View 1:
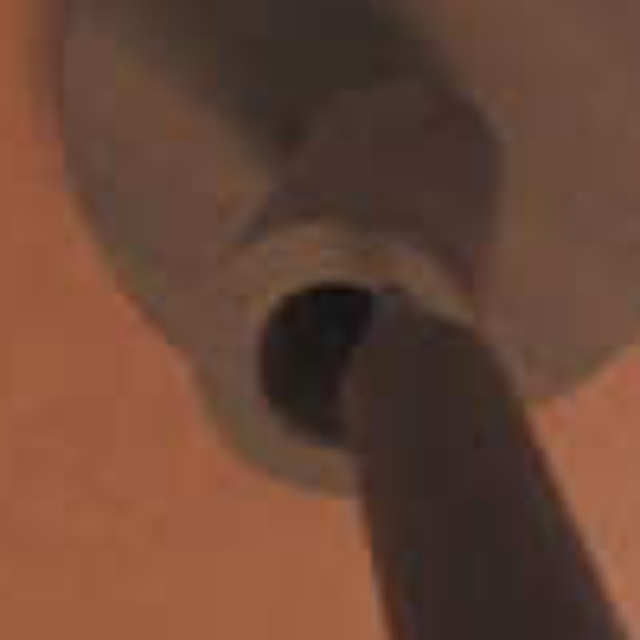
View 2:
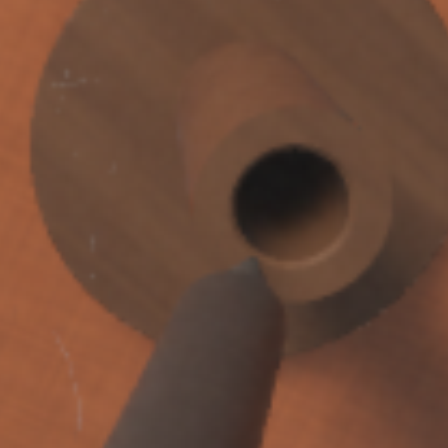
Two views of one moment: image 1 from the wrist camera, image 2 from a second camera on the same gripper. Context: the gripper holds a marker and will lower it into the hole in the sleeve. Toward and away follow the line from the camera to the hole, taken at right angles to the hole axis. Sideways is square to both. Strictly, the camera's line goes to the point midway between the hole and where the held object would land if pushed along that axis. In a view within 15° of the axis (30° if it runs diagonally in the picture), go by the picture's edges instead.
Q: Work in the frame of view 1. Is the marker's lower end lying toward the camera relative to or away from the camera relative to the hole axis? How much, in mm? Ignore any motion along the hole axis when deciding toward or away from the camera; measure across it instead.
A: 8.9 mm toward
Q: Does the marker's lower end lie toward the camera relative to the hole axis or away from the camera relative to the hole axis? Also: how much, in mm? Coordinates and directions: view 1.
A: 8.9 mm toward
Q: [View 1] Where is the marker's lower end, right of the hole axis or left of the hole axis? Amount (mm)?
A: 2.2 mm right
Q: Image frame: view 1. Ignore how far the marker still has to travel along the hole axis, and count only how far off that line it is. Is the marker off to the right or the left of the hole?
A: It's off to the right.
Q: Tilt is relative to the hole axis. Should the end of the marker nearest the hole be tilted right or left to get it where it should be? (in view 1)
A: right
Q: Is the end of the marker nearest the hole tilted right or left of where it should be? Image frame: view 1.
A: left
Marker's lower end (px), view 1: (388, 287)
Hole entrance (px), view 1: (336, 364)
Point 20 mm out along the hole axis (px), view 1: (307, 442)
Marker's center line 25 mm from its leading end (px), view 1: (419, 381)
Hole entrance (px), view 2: (293, 207)
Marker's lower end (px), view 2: (253, 261)
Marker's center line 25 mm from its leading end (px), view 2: (233, 317)
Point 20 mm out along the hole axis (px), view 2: (313, 248)
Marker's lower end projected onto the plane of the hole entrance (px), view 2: (253, 260)
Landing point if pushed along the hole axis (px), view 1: (388, 286)
